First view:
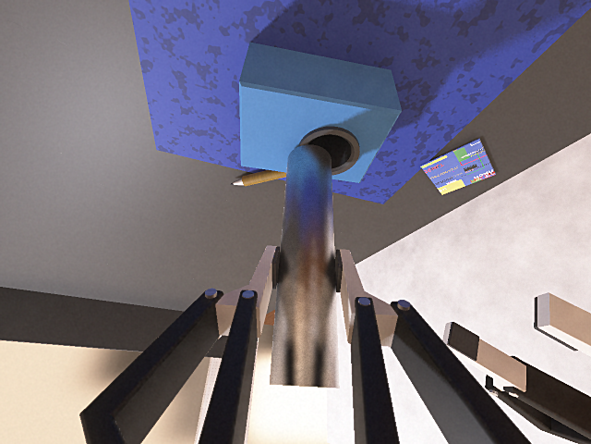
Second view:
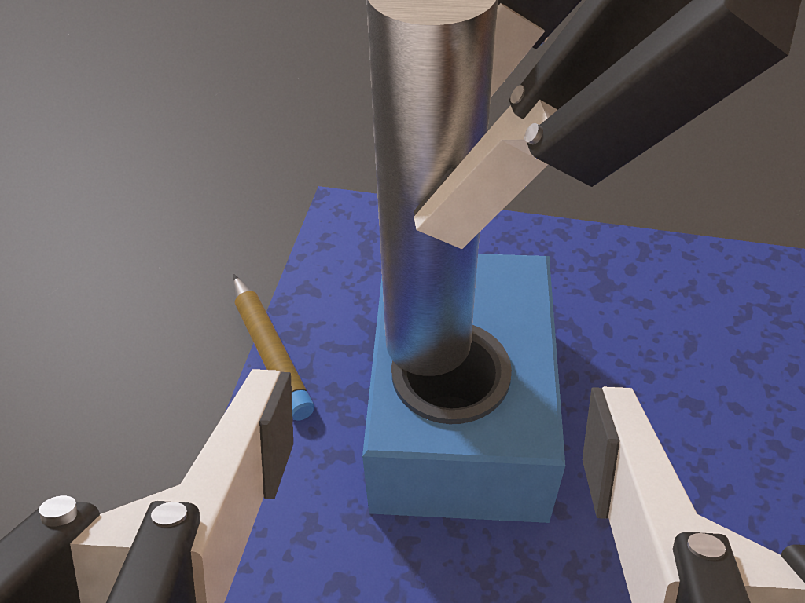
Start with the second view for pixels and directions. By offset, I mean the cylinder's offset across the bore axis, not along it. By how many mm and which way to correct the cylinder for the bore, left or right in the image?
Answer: 9 mm right
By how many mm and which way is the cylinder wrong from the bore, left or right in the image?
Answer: 9 mm left
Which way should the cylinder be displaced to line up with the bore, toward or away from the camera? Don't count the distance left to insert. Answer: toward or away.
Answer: toward
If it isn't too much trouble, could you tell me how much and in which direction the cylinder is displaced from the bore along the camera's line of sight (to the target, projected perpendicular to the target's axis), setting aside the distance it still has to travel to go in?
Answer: 12 mm away from the camera
